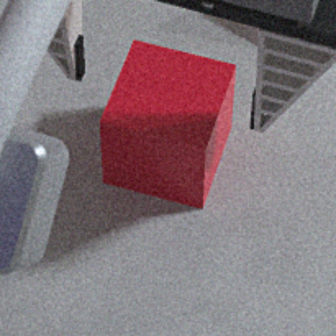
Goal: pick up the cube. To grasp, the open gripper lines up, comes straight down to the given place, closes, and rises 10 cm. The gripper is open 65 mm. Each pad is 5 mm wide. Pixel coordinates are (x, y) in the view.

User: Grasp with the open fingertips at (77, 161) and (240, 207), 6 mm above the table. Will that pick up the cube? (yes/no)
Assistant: yes
